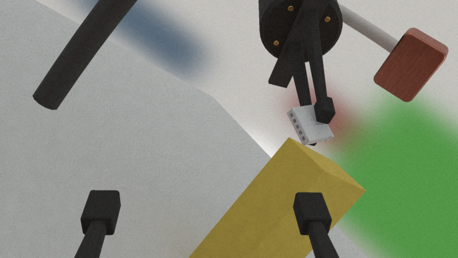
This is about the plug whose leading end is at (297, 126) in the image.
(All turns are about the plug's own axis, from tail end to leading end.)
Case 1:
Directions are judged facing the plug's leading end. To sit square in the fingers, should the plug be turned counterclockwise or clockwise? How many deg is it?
Counterclockwise, 16 degrees
